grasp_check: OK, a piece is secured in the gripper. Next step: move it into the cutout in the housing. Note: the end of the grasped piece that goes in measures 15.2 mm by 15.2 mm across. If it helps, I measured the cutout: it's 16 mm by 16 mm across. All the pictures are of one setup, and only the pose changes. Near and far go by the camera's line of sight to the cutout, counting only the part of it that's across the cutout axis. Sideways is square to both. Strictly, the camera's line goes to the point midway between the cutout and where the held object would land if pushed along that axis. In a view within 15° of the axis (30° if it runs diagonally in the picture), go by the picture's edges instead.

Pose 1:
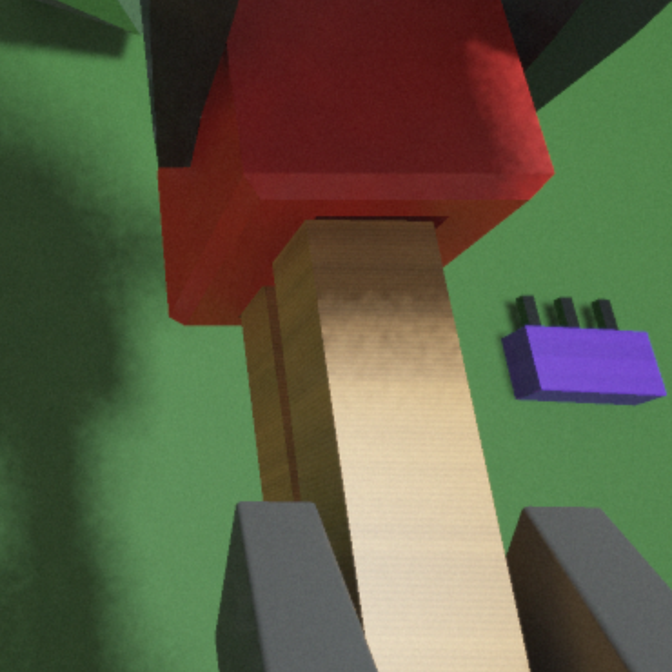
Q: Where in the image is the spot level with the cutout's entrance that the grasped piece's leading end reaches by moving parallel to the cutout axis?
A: (347, 241)

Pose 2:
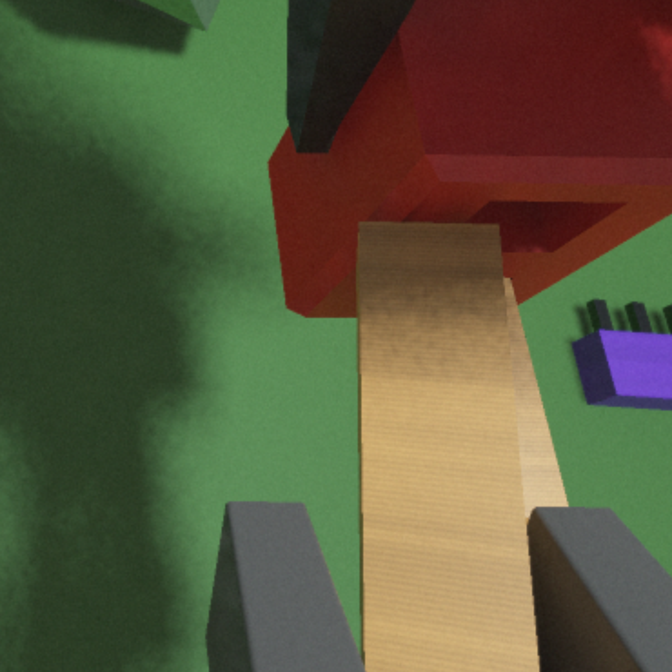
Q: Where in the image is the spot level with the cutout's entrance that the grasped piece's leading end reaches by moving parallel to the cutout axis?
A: (419, 236)

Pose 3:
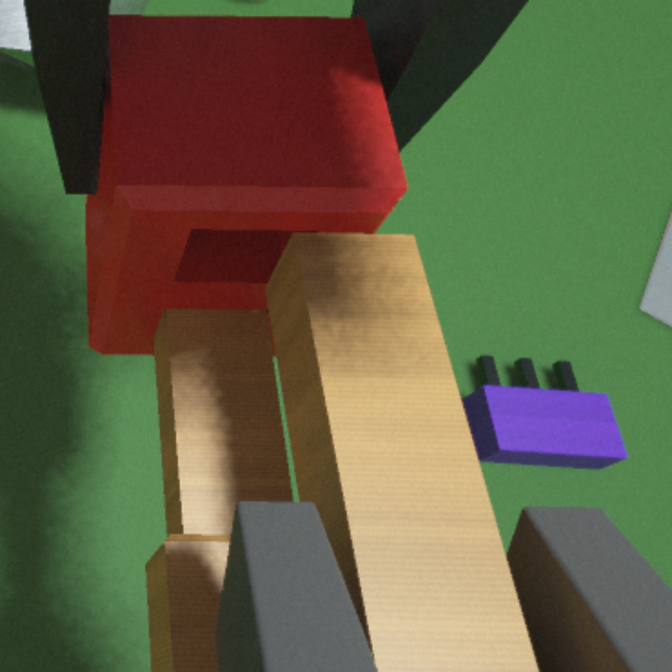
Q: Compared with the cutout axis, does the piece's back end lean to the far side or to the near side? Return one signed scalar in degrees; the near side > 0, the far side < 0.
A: 4
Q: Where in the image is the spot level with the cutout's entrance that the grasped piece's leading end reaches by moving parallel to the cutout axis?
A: (334, 258)

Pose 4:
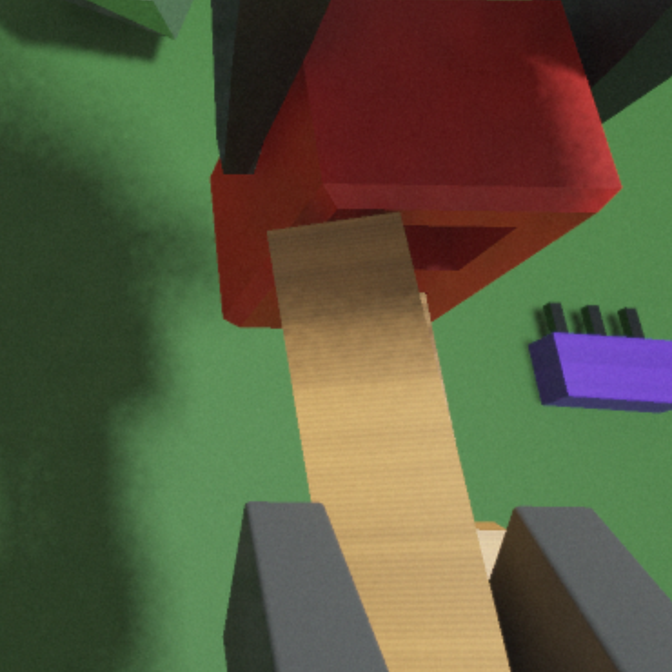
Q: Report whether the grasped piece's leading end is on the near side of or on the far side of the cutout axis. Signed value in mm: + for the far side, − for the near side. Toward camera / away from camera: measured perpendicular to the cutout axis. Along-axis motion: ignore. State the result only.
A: -9.7
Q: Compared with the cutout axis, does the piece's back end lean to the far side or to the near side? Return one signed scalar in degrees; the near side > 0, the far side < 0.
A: -2
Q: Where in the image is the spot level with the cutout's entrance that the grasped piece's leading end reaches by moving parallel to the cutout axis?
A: (331, 234)

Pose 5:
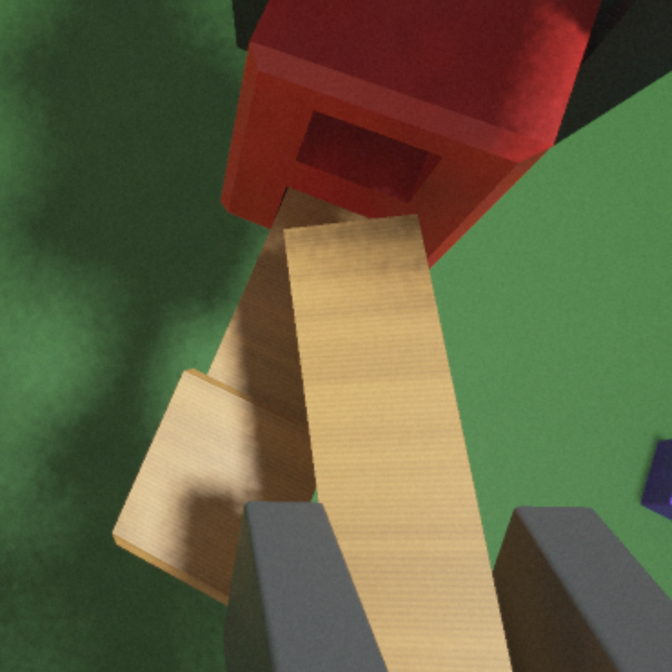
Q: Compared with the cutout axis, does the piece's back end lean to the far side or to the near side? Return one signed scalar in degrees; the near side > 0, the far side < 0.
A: 2
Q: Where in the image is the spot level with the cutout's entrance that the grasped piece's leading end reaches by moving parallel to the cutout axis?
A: (381, 166)

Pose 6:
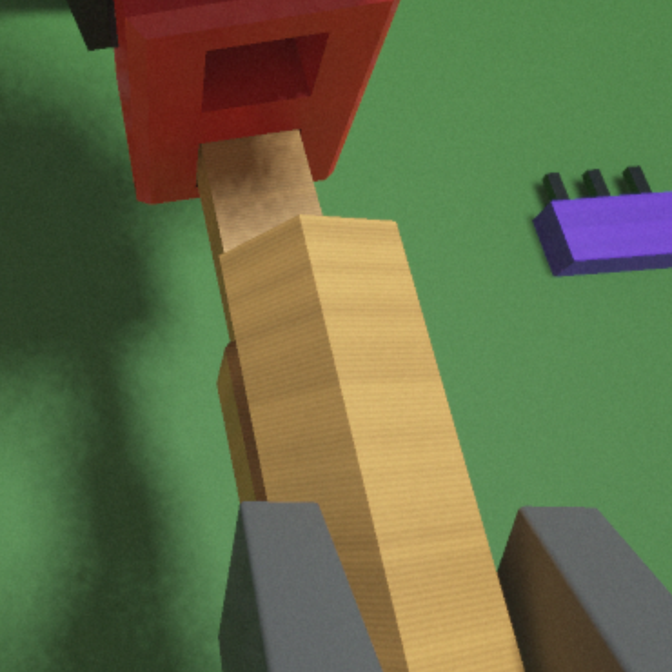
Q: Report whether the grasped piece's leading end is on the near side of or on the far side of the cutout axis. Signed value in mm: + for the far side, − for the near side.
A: -0.1
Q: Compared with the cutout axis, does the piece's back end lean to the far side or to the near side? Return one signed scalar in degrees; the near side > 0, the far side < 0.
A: -5
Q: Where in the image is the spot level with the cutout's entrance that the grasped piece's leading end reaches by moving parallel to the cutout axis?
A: (261, 74)

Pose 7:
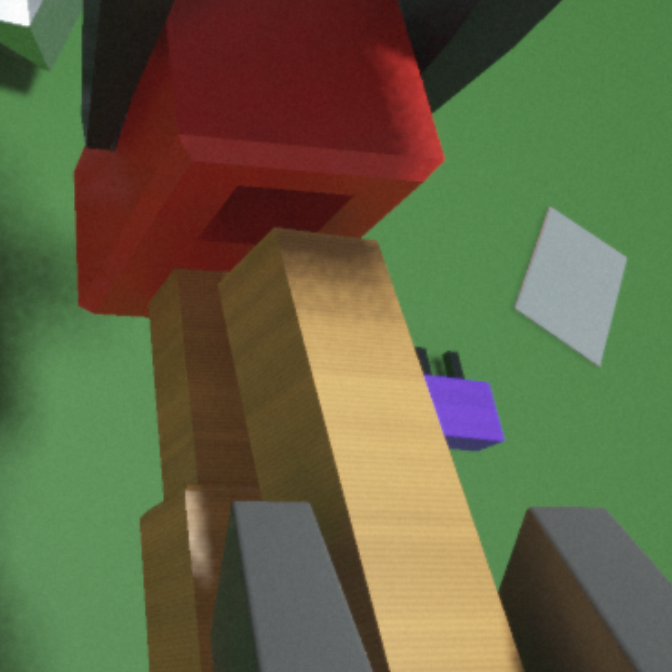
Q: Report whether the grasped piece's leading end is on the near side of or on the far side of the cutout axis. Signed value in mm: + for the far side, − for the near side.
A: 0.9
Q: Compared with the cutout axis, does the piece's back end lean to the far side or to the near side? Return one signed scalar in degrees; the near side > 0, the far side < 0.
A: 3
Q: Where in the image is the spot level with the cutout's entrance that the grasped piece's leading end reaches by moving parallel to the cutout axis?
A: (287, 219)

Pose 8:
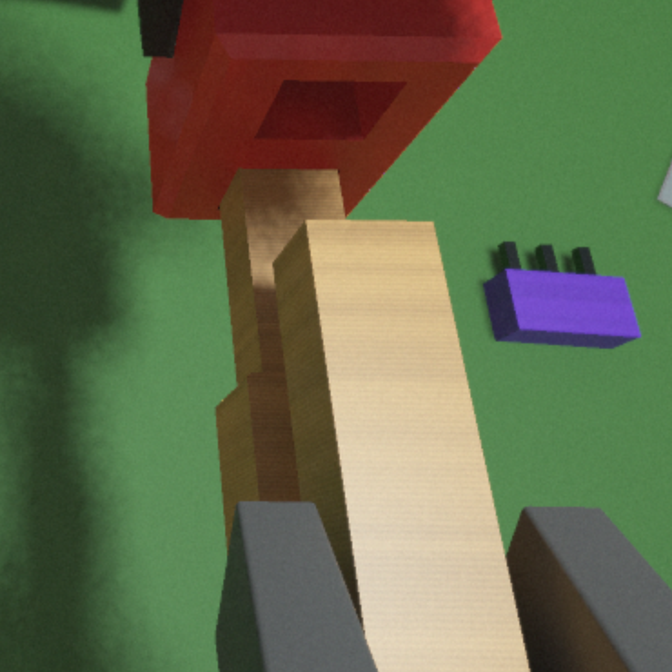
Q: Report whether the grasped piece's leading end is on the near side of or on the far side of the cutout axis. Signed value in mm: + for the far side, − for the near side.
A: 0.0
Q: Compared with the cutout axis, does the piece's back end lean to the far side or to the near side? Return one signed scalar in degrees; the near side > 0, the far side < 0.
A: 0
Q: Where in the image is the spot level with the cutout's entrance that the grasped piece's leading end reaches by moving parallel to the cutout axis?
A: (326, 112)
